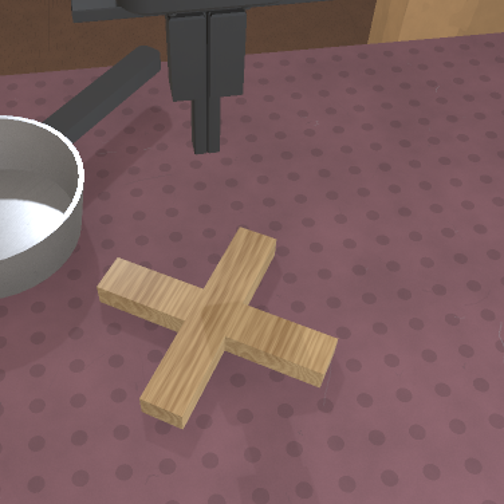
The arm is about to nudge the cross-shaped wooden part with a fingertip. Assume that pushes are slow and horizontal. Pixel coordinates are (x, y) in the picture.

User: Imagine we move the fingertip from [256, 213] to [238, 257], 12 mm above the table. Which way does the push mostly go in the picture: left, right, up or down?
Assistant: down

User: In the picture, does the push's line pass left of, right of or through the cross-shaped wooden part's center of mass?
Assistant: Through it

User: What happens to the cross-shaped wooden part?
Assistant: It slides along with almost no turn.
